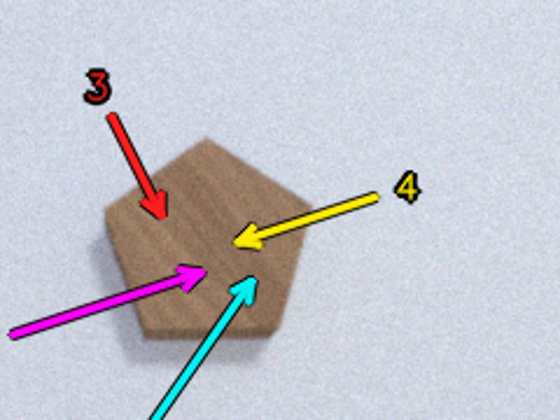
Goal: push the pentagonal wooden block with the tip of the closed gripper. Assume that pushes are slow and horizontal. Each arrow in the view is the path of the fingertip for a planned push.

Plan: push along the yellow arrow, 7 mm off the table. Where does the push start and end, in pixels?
From [375, 197] to [238, 242]

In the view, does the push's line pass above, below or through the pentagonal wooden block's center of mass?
Through it

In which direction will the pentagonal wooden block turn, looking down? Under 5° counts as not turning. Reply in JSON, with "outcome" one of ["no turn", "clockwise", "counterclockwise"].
{"outcome": "no turn"}
